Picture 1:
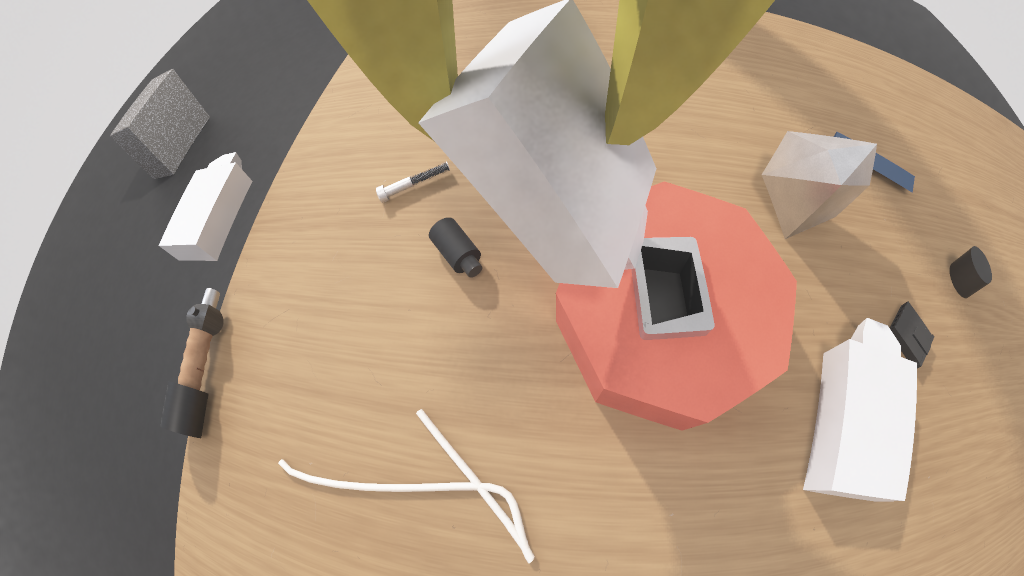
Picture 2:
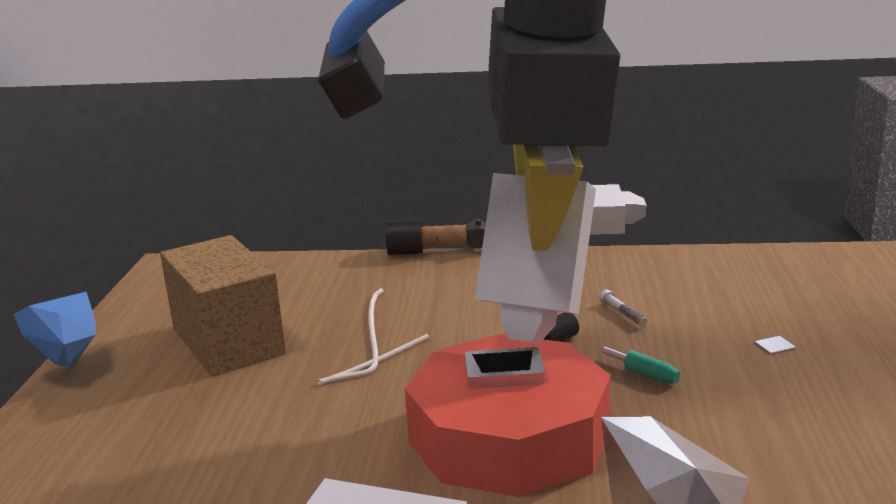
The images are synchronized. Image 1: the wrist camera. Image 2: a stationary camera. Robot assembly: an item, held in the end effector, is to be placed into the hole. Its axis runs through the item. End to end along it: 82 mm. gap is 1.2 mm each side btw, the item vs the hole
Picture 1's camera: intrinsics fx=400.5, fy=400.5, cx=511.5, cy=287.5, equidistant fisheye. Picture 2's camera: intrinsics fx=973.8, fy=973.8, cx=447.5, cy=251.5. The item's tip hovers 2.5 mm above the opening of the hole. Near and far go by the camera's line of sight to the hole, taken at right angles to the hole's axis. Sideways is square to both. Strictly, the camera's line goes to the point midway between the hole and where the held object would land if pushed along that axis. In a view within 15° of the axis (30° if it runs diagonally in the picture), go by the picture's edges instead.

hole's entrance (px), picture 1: (672, 282)
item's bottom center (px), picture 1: (627, 253)
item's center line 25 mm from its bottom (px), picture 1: (600, 206)
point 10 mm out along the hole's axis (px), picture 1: (679, 269)
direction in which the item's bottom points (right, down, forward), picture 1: [0.53, 0.54, 0.66]
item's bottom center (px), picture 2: (522, 340)
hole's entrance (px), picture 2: (504, 361)
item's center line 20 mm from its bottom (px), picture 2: (527, 301)
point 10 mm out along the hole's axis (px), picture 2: (503, 343)
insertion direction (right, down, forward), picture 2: [0.05, 0.92, 0.38]
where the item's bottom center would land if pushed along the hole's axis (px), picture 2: (522, 345)
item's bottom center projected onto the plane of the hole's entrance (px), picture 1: (626, 257)

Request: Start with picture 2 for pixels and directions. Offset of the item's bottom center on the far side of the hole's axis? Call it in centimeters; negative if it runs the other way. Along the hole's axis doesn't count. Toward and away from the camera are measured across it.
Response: 1.66

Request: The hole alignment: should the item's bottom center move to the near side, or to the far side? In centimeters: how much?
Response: 1.66 cm to the near side

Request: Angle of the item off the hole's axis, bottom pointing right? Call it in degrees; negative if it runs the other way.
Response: -10

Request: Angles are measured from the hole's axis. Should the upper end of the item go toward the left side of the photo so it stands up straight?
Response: Yes

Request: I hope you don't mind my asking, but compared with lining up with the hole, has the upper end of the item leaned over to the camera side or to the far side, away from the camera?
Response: Far side

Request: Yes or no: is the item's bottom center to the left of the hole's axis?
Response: no

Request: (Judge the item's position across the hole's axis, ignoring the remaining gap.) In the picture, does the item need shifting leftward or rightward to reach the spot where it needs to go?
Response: It needs shifting leftward.

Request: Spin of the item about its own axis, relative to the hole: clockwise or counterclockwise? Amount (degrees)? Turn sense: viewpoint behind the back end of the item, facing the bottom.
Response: 24 degrees clockwise

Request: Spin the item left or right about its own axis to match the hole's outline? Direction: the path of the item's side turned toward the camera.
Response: right

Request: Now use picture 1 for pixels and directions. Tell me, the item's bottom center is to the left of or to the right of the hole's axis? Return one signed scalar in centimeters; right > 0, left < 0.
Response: -1.90

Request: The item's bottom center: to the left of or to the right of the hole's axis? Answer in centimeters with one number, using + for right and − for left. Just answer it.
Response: -1.90
